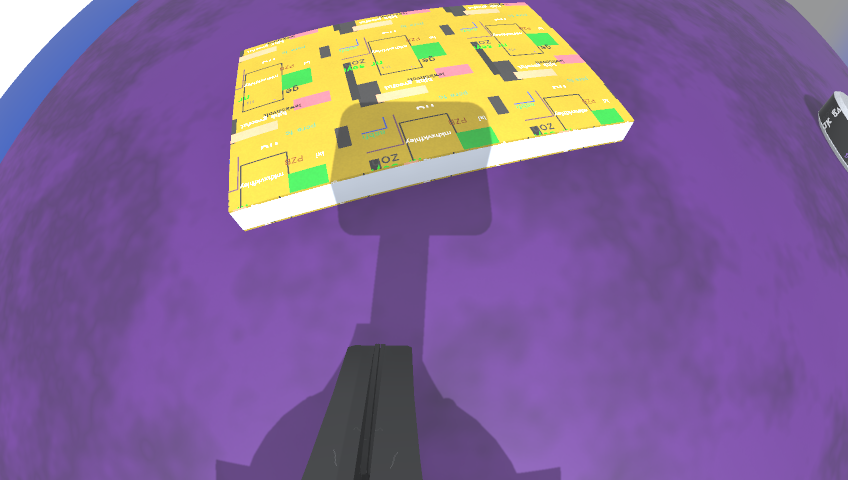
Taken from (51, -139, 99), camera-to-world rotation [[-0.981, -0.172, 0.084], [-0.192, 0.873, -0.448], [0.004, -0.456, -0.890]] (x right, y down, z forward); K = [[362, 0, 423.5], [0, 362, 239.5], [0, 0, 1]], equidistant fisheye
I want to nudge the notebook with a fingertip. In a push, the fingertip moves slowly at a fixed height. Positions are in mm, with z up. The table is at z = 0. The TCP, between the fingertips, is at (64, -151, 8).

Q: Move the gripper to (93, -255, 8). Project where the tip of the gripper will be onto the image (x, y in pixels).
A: (375, 73)

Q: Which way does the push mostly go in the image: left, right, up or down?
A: up

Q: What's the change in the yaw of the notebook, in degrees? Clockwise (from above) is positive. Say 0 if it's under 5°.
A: 22

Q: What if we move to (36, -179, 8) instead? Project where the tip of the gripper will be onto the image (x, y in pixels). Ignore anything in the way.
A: (504, 272)

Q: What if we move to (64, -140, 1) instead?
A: (375, 396)

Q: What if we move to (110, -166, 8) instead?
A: (243, 264)
